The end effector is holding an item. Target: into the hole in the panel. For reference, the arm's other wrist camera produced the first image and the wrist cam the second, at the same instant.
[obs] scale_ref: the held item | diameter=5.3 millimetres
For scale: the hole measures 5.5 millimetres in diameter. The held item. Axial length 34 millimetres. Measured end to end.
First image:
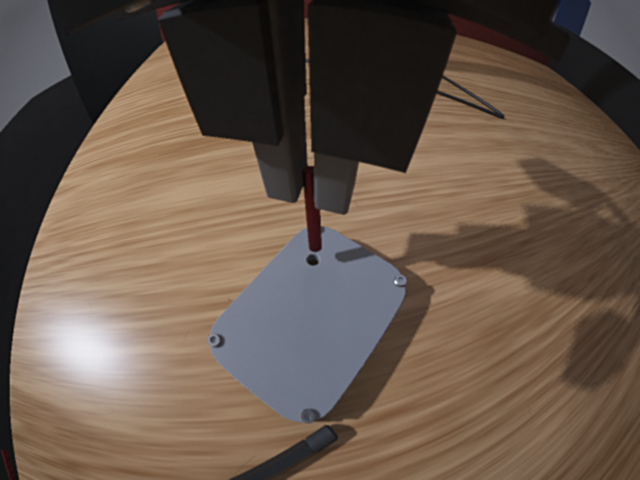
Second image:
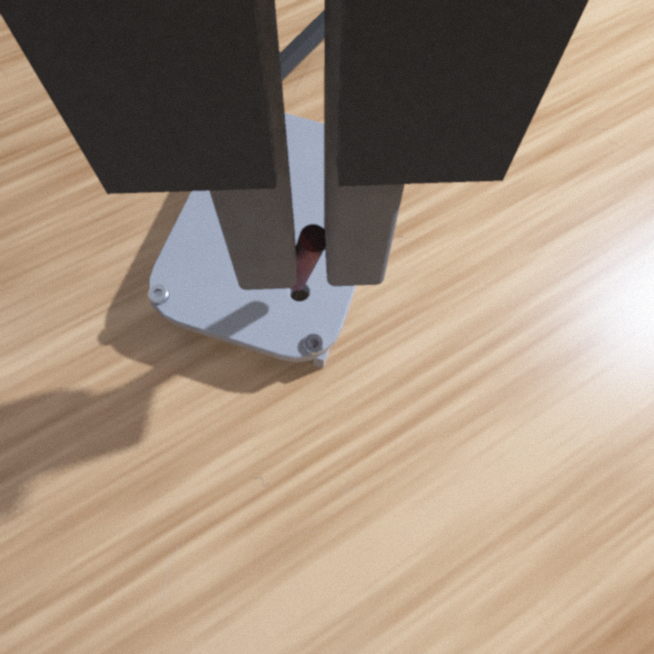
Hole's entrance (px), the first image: x=313, y=259
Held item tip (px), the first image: x=315, y=247
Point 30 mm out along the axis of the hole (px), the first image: x=314, y=215
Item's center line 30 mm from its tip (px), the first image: x=311, y=181
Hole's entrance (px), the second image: x=299, y=291
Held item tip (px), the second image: x=295, y=280
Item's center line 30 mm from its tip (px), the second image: x=310, y=245
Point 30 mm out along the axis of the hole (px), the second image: x=293, y=234
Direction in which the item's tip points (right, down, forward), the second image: [-0.16, 0.12, 0.98]
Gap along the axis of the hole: 9.0 mm
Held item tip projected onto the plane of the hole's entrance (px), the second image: x=297, y=294
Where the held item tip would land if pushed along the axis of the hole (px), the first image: x=314, y=258
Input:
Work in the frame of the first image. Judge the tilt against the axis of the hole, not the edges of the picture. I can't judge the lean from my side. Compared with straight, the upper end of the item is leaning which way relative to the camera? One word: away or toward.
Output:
away
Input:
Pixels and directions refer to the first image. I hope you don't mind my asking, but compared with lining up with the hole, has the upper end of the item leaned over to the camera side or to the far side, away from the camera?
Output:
Far side
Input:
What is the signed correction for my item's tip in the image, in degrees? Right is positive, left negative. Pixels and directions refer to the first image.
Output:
-5°
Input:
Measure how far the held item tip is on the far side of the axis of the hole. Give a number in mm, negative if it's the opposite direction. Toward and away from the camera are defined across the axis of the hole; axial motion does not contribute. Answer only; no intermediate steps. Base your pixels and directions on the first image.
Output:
0.6
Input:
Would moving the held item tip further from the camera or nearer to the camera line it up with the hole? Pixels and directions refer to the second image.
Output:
Further
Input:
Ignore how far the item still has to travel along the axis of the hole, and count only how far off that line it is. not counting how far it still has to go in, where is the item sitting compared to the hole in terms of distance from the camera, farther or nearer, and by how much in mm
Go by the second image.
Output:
nearer, 0.7 mm
